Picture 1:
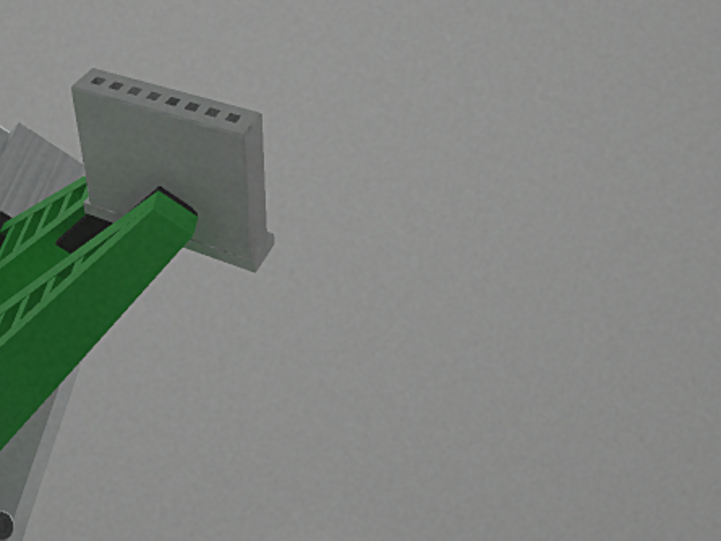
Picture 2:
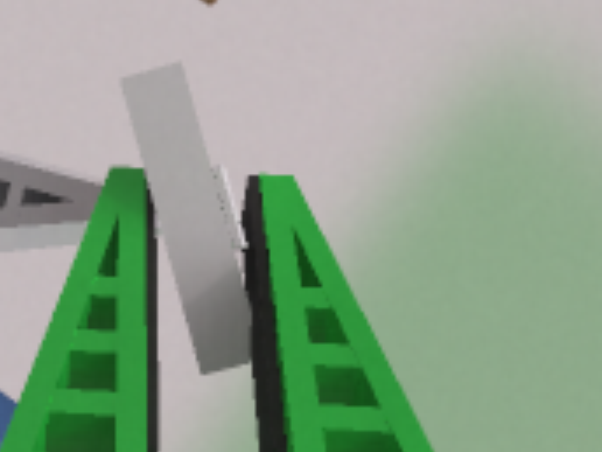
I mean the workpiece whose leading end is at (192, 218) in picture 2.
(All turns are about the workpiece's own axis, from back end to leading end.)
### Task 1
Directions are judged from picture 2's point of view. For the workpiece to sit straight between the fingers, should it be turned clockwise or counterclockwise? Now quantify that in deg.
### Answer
18° clockwise
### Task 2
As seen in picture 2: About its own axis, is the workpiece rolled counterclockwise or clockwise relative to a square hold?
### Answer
counterclockwise
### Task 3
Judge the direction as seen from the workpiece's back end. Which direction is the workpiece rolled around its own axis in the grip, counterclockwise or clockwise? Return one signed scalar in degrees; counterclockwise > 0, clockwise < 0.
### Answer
18
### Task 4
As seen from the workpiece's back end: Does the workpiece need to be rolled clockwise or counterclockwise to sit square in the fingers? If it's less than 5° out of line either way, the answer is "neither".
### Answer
clockwise
